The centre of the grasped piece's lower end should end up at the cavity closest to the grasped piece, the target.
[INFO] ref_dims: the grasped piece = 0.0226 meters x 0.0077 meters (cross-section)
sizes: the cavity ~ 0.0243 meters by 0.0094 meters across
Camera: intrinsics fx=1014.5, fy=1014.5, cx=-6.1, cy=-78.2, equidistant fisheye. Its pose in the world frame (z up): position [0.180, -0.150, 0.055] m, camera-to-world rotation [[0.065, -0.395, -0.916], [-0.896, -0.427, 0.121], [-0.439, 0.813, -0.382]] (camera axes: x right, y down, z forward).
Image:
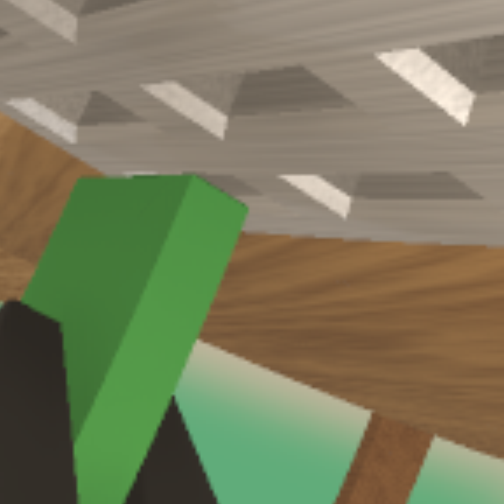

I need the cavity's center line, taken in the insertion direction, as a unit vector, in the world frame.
[0.00, 0.00, -1.00]
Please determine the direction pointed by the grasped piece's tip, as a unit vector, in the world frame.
[-0.03, 0.01, -1.00]
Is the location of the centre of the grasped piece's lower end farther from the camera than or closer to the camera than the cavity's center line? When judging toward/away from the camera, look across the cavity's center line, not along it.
Farther
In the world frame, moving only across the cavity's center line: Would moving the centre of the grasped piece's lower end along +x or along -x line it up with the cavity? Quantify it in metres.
+x, 0.0054 m
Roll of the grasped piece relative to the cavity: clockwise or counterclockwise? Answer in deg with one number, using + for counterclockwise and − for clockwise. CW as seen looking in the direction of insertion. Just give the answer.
0
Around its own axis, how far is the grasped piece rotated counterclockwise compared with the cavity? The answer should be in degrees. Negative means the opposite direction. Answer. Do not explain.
0
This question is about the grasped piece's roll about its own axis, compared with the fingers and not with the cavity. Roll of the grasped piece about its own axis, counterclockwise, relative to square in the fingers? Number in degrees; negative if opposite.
0
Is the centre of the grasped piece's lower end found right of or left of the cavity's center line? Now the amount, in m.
Left, 0.0062 m
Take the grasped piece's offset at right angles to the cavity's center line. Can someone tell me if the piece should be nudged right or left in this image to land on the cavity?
It should be nudged right.
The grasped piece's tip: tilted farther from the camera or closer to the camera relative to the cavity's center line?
Farther
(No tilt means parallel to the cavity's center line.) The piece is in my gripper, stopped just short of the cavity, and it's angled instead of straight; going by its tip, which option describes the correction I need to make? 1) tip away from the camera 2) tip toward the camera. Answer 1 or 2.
2
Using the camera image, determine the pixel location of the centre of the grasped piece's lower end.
(158, 191)
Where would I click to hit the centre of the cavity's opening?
(257, 107)
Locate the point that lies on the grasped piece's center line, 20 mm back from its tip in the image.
(82, 362)
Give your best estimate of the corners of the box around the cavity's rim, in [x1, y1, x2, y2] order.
[161, 77, 365, 131]
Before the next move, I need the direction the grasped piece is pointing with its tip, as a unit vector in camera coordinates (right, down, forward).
[0.43, -0.81, 0.41]
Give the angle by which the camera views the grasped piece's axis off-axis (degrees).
75 degrees
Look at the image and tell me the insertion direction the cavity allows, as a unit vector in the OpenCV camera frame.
[0.44, -0.81, 0.38]
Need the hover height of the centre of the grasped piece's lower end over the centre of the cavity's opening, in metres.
0.0114 m
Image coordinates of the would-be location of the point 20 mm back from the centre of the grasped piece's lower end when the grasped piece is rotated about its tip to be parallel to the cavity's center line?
(79, 361)
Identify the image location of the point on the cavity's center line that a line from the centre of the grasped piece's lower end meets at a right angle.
(217, 205)
